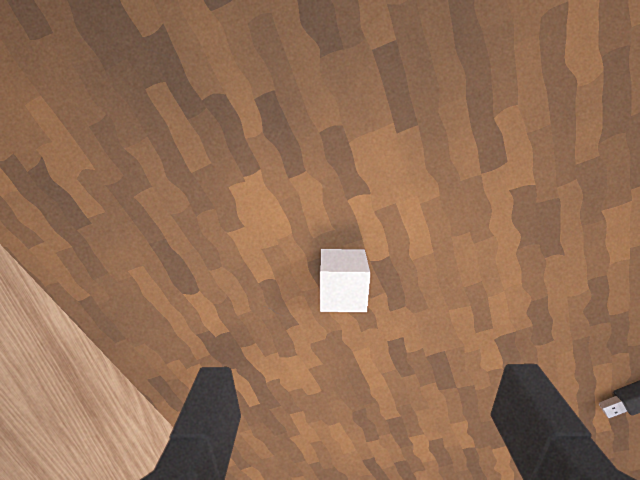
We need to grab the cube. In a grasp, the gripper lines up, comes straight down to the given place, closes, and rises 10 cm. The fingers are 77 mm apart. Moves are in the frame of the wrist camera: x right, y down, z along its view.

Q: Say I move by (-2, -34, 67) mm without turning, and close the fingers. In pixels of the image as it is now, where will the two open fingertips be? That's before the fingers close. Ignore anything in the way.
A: (267, 262) and (418, 259)

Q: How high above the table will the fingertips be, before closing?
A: 9 mm

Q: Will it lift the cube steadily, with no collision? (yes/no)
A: yes
